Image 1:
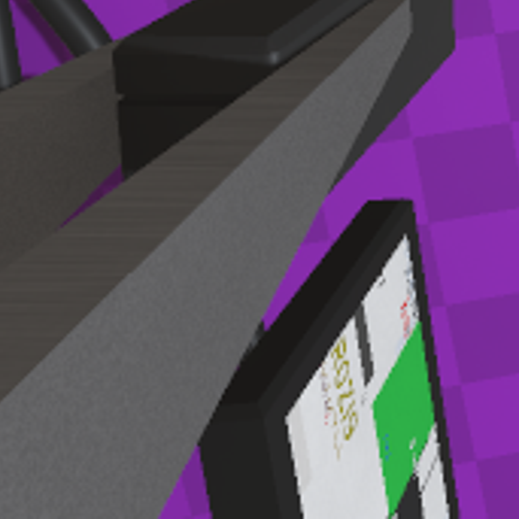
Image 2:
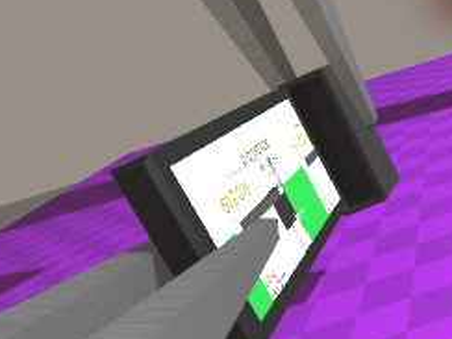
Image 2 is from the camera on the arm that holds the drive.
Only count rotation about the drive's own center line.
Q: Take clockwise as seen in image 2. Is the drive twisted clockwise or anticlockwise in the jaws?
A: Anticlockwise
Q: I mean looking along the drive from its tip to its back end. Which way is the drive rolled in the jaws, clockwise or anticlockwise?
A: Clockwise
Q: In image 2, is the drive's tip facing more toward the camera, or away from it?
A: Away
